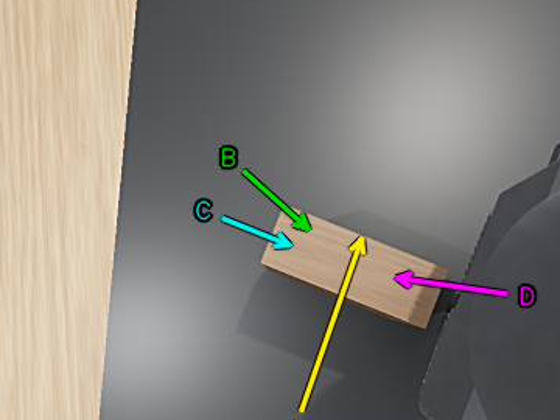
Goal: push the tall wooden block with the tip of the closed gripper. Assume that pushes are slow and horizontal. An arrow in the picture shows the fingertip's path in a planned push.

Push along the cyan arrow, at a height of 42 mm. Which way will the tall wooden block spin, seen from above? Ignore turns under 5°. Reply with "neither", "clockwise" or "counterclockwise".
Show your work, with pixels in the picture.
The push goes from (223, 218) to (289, 245).
In the picture, it goes mostly right.
The center of mass is at (347, 271).
The push's line passes through the center of mass.
Pushing right, through the center of mass, slides it with almost no turn.
Answer: neither
